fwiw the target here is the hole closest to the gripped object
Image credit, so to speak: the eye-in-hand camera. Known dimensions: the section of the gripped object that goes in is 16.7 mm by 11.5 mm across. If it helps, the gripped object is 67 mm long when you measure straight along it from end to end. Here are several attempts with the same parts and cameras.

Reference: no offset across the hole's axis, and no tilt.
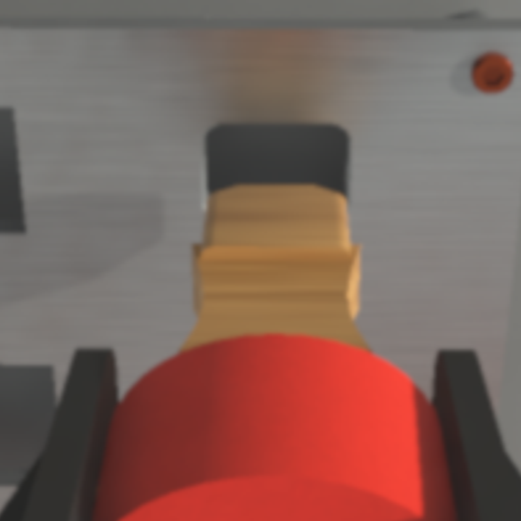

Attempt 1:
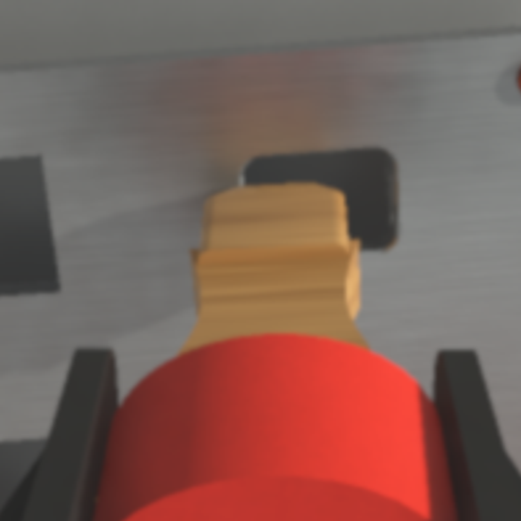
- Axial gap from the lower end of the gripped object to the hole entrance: 1 mm

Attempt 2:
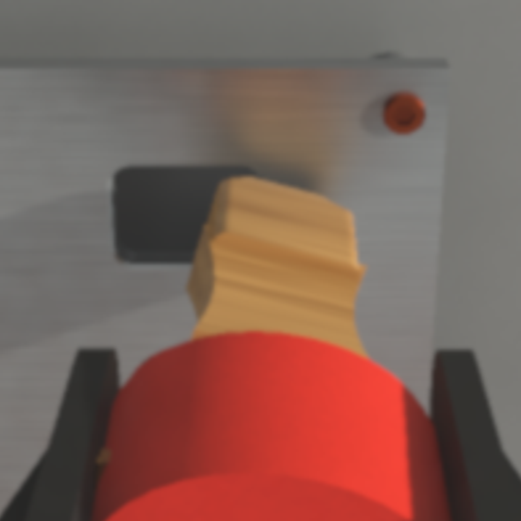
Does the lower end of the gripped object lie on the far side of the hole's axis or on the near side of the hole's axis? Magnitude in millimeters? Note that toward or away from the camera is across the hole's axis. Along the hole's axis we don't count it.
3 mm to the near side
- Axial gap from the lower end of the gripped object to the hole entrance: 3 mm

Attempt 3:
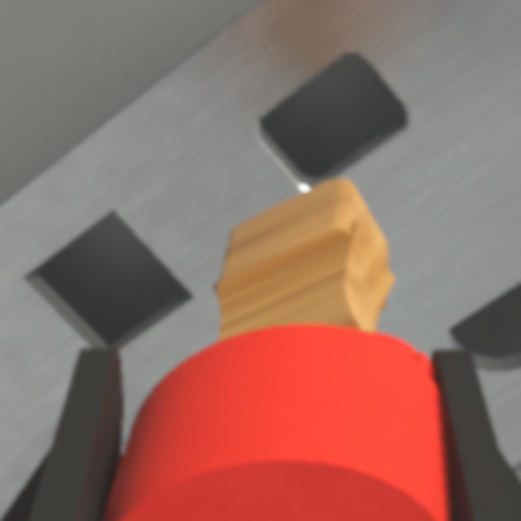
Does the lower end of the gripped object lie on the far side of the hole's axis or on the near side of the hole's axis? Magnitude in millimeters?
2 mm to the far side
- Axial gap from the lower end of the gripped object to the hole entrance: 26 mm
